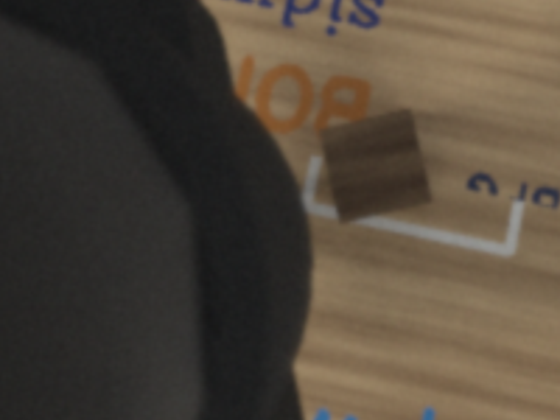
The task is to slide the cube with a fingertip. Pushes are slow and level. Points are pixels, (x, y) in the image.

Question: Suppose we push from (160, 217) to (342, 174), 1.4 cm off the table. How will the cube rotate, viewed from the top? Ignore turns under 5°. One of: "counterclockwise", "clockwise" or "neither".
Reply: neither
